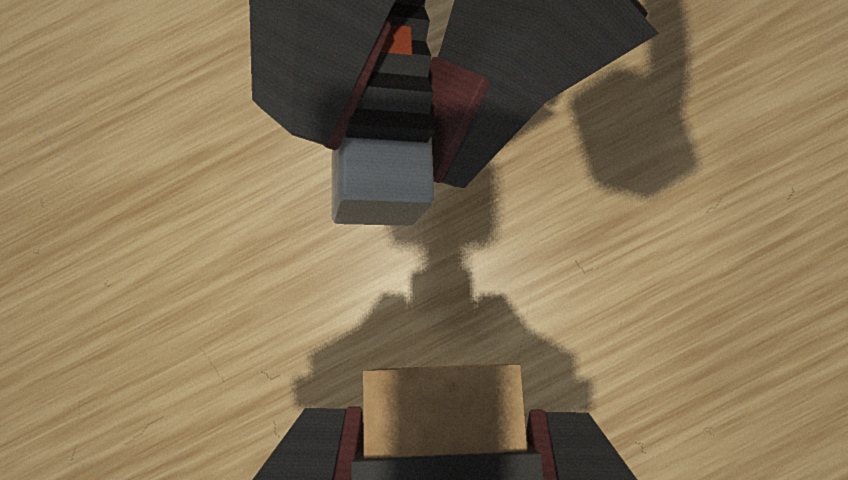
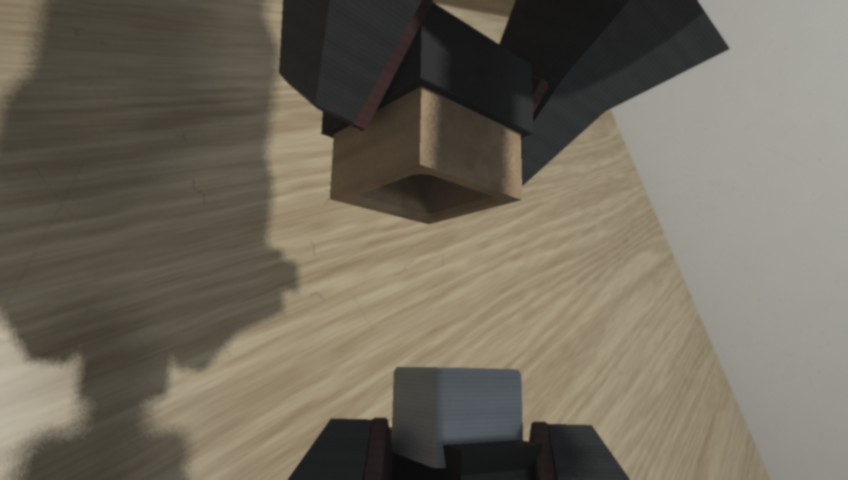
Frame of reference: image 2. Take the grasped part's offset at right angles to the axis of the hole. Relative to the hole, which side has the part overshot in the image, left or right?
Right
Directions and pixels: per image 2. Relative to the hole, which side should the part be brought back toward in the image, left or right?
Left
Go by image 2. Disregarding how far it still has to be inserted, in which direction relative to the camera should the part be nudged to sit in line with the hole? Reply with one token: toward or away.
toward
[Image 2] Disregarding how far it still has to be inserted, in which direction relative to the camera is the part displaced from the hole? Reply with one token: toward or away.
away
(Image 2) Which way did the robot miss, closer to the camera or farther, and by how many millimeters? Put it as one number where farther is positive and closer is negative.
+7.4 mm
